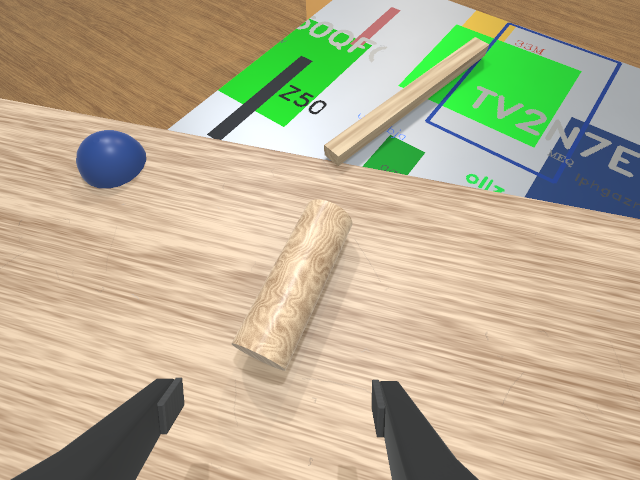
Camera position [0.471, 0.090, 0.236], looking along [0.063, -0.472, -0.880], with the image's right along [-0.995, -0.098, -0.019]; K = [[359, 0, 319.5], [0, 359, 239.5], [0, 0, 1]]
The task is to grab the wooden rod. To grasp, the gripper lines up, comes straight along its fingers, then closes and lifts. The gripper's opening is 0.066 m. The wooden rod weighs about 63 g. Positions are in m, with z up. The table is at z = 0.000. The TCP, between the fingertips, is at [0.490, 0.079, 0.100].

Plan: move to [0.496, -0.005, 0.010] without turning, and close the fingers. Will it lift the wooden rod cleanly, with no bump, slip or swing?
Yes

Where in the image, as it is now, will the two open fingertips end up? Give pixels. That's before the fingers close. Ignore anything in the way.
[255, 272] and [352, 272]
